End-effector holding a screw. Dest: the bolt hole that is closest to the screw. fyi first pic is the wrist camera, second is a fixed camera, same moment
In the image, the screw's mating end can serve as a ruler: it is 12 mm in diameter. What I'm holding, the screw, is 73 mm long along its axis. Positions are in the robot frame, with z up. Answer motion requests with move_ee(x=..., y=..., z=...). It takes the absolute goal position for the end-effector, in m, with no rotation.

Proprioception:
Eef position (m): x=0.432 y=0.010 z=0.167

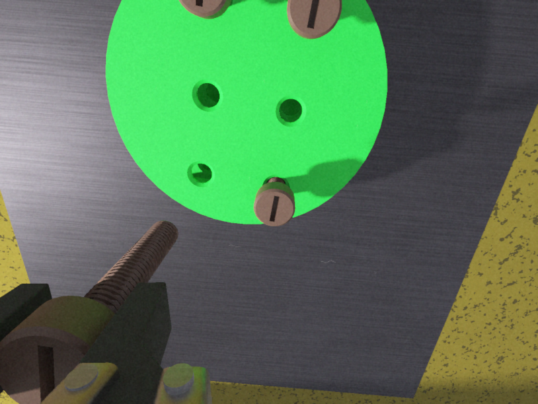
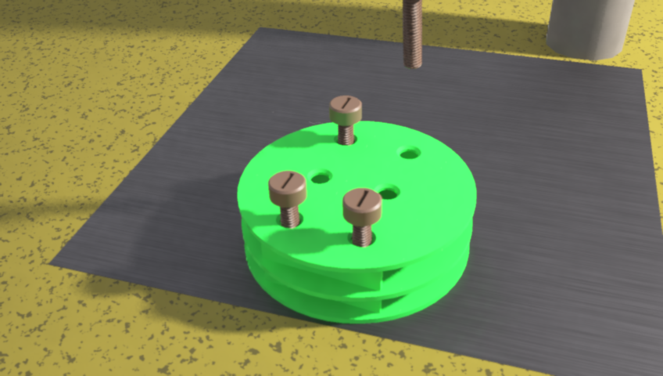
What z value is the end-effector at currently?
0.167 m

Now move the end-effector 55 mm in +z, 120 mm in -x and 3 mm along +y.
move_ee(x=0.312, y=0.013, z=0.222)
